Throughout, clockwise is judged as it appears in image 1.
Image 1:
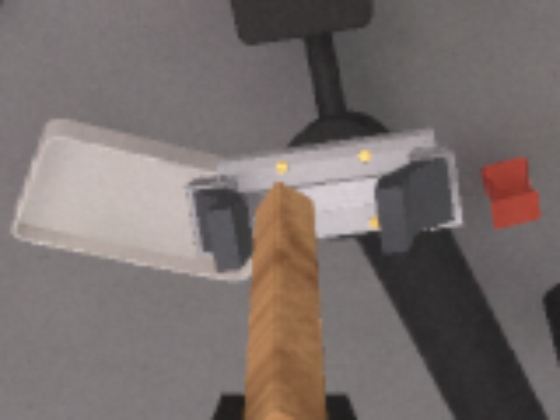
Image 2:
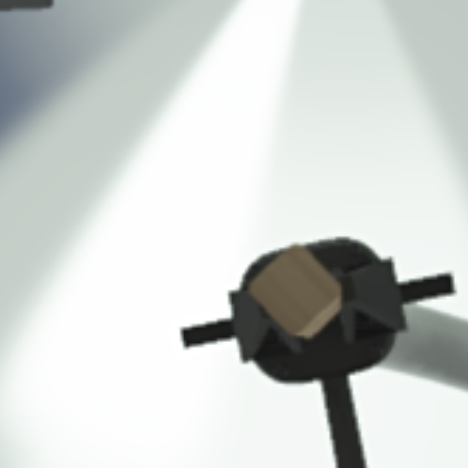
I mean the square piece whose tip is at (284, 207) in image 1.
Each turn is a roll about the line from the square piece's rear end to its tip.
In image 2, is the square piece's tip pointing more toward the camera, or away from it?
toward
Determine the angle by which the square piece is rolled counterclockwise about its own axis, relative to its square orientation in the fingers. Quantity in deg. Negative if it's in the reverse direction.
-32
